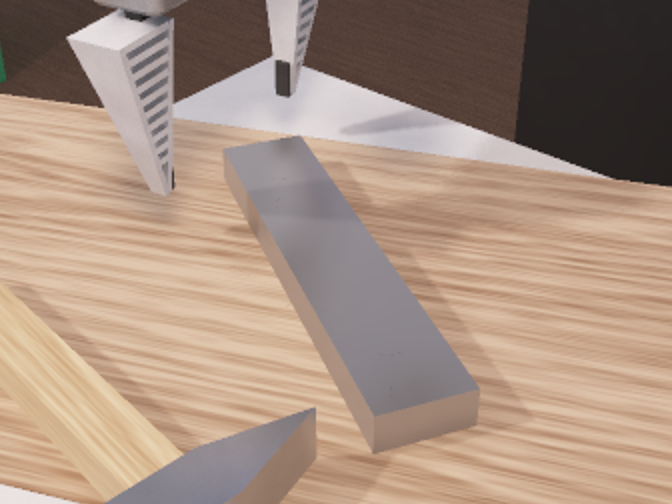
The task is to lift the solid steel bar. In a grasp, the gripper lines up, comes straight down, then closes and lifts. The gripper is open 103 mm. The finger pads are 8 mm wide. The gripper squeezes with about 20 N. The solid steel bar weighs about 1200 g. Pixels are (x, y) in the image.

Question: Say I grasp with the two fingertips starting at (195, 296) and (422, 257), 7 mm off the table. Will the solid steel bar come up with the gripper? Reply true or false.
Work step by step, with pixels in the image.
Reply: Way in: clear.
The fingers overlap it by 11 mm from their tips.
Width at the pads: 41 mm
Once gripped, the pads press on it head-on.
Weight: about 1200 g
Center of mass: (330, 266), 2 mm horizontally from the middle of where it's gripped
The pads can hold that.
Answer: true
